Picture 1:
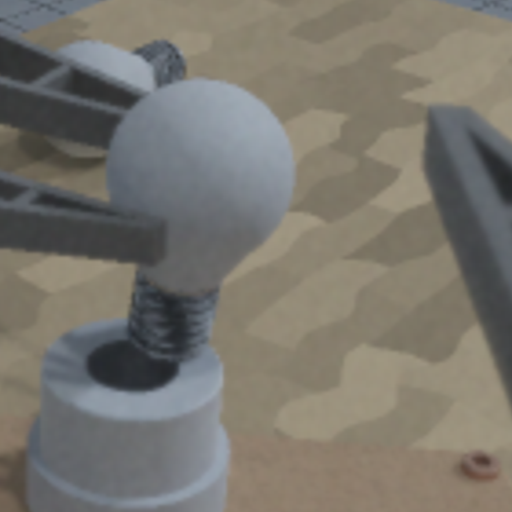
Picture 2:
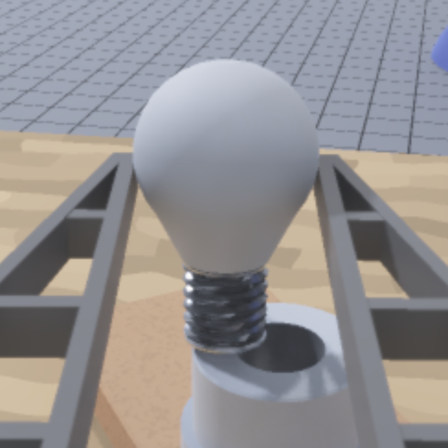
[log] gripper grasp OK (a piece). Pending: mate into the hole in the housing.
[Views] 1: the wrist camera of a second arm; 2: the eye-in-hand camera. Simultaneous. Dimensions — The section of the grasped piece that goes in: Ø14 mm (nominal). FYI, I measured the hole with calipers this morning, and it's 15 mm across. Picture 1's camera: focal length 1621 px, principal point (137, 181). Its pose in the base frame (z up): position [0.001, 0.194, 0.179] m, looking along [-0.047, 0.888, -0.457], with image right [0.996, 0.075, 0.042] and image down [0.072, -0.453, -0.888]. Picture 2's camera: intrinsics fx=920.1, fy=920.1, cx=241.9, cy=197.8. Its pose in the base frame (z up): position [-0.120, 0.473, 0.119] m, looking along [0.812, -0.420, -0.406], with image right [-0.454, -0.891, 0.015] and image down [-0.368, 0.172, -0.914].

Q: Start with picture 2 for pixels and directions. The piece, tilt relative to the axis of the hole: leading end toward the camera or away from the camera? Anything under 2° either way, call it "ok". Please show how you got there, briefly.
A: If it were straight, the piece would be seen about 57° from end-on
It's seen about 65° from end-on
Its top leans 65 - 57 = 8° away from the camera, so its leading end points toward the camera
Answer: Toward

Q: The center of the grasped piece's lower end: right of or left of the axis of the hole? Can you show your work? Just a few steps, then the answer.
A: Leading end at (225, 337), hole at (279, 346)
Gap along the axis ≈ 0.9 mm
Pushed straight in, it lands at (225, 342)
Its miss has a component of 54.9 px left
Scale that way ≈ 6.09 px/mm
Offset = 54.9 / 6.09 = 9.0 mm
Answer: Left
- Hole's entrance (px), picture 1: (132, 365)
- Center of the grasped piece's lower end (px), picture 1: (167, 337)
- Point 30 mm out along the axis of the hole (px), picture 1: (140, 198)
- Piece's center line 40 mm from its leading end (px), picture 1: (209, 123)
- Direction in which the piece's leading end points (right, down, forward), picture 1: [-0.15, 0.85, 0.51]
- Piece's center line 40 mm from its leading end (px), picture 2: (226, 96)
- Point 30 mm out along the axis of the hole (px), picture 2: (286, 177)
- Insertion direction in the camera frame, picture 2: [-0.01, 0.91, 0.41]
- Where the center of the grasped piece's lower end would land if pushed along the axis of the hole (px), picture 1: (166, 342)

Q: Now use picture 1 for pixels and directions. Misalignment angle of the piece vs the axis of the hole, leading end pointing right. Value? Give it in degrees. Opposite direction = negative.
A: -6

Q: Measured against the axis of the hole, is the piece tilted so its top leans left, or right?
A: Right
